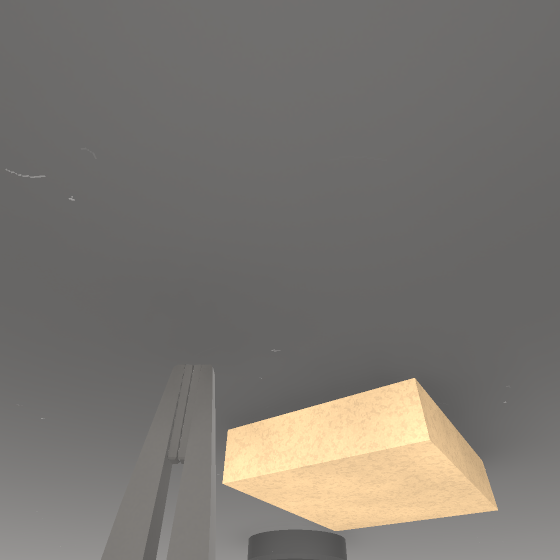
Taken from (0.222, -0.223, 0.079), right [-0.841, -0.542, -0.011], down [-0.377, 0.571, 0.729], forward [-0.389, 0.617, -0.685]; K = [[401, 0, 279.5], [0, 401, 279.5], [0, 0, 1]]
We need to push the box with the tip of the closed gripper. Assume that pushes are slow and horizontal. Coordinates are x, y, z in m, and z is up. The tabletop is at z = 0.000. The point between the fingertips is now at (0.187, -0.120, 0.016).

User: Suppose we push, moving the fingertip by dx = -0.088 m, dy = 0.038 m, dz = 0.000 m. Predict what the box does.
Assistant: It slides along with almost no turn.
